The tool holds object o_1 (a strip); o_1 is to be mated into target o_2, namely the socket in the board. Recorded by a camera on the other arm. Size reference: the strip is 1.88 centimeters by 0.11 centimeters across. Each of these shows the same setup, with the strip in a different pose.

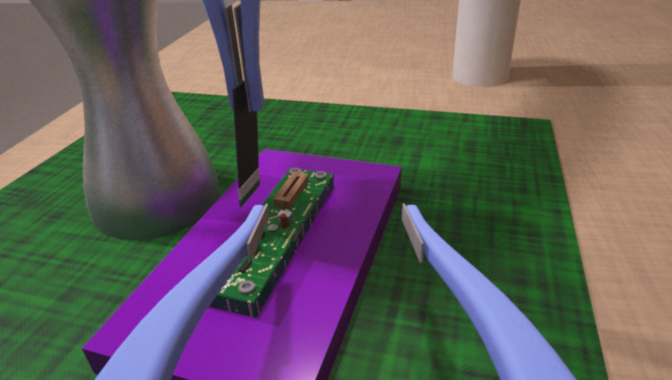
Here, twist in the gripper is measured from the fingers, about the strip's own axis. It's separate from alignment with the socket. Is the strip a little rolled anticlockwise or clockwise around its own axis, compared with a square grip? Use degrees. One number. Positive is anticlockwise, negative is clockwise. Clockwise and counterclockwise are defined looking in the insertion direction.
-12
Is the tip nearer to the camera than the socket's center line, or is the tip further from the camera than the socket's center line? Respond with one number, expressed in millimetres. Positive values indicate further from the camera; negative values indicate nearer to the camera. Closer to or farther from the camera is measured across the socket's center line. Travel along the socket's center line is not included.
-15.1
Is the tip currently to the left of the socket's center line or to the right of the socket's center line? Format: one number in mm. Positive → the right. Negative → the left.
-20.1
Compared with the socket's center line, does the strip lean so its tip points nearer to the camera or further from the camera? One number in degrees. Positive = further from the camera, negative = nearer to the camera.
3
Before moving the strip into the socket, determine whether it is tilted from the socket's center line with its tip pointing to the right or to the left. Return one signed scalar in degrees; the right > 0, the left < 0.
-5
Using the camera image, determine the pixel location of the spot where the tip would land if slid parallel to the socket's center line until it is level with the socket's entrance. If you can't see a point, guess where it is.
(252, 208)
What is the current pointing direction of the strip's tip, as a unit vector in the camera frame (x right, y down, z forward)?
[-0.06, 0.82, 0.57]

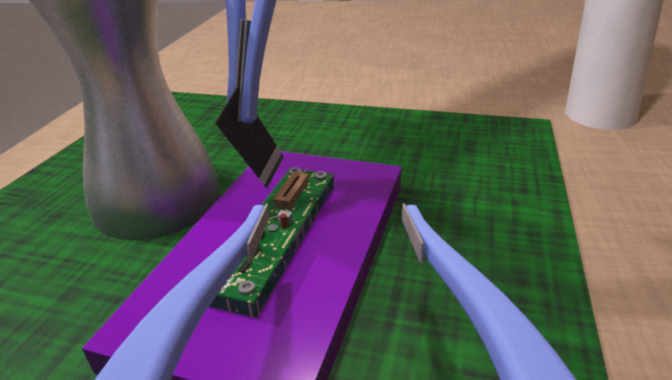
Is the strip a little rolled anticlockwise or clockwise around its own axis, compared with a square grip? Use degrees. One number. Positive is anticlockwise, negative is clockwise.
-2
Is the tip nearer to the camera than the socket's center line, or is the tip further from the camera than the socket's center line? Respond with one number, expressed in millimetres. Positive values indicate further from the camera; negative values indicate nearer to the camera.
3.9
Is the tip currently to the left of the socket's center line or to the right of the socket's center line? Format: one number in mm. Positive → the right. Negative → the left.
-7.3
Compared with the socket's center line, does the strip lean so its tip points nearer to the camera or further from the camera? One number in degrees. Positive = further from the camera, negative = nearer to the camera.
27
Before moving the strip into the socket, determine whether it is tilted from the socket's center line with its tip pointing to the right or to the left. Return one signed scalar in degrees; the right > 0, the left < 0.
16
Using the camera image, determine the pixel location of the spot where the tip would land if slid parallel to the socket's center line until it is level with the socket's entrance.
(276, 183)
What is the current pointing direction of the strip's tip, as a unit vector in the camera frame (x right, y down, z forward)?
[0.23, 0.45, 0.86]

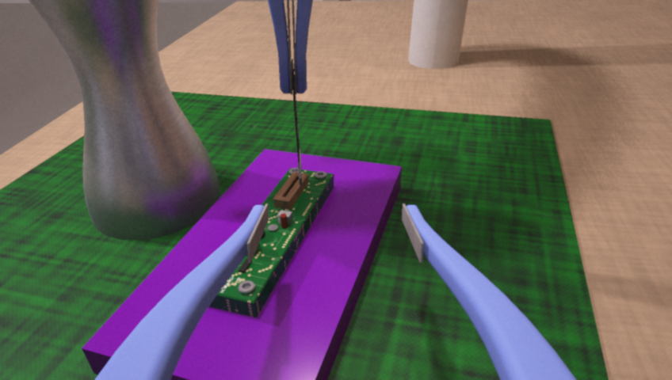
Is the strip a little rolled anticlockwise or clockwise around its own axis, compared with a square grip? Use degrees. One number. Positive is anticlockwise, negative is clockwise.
0
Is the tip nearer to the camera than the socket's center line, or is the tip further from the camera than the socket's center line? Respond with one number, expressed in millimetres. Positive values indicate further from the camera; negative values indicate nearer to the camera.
1.9
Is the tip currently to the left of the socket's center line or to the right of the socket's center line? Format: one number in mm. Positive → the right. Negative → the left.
5.0
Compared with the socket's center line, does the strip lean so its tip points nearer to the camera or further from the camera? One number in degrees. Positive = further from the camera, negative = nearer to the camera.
-2
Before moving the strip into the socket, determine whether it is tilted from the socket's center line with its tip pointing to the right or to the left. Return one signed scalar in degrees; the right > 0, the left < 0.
-1
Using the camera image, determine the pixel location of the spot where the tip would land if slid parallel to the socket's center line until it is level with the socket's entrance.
(301, 182)
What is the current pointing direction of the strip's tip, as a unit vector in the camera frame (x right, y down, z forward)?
[0.03, 0.86, 0.52]

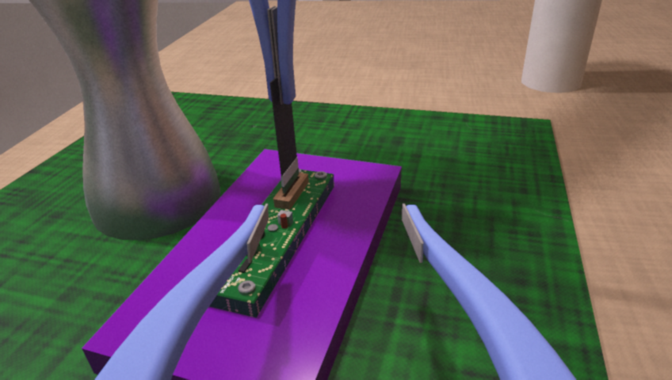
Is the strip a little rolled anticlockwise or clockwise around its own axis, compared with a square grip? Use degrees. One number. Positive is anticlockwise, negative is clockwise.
0
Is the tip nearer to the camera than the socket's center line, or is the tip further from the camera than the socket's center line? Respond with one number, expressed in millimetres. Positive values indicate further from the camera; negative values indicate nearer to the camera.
0.0
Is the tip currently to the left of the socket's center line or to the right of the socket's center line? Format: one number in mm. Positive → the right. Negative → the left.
0.0
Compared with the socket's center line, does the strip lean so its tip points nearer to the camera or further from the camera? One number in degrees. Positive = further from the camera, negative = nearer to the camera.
0
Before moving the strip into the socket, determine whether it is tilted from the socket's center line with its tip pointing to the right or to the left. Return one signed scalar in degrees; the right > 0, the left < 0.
0
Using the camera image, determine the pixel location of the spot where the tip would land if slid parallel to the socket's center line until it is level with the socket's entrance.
(291, 185)
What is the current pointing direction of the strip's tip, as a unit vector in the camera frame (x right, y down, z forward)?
[0.04, 0.84, 0.54]

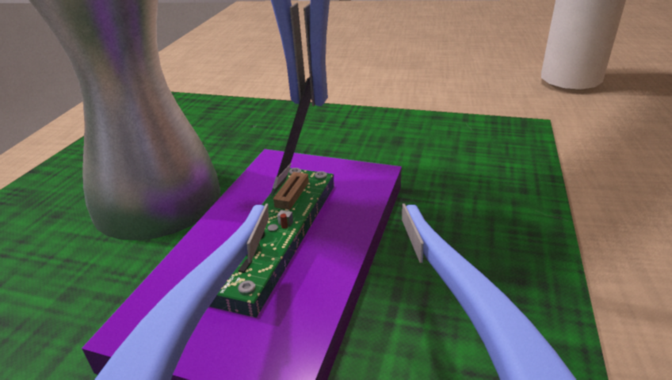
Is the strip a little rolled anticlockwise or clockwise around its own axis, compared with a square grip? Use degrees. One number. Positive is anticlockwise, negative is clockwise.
6
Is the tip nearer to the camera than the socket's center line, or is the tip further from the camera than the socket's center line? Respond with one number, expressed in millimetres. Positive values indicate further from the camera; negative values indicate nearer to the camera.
-12.6
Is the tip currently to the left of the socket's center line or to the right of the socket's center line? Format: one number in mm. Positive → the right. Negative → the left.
-6.4
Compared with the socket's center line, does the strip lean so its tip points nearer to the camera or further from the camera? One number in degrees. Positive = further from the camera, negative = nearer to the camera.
-3
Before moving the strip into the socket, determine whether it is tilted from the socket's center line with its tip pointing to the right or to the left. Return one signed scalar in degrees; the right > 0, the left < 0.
-21
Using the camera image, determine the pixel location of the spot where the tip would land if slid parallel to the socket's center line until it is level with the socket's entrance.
(279, 201)
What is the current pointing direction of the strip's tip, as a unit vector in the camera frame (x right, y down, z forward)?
[-0.32, 0.84, 0.44]

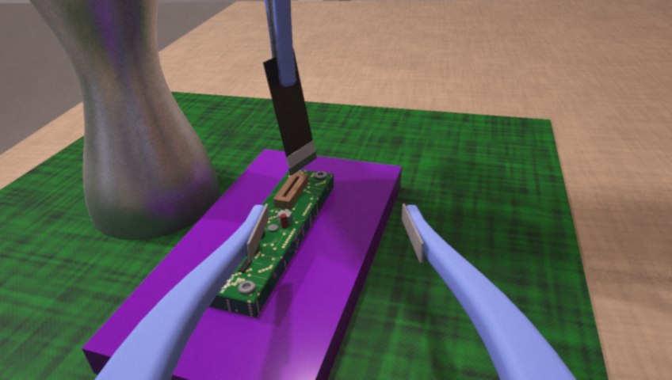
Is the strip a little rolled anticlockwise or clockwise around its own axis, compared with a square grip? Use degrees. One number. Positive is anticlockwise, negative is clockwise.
29
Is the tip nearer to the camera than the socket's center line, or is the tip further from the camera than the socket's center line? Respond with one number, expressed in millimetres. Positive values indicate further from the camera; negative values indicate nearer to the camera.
2.6
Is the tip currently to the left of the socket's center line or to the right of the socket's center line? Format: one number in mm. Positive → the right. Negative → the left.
7.1
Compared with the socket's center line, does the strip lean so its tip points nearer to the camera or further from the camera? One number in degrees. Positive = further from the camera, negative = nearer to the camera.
-3
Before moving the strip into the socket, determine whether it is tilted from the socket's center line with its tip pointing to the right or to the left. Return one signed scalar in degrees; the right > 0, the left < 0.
7
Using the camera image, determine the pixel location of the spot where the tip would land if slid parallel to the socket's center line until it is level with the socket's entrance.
(305, 181)
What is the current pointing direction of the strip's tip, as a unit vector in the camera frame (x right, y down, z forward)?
[0.16, 0.84, 0.51]
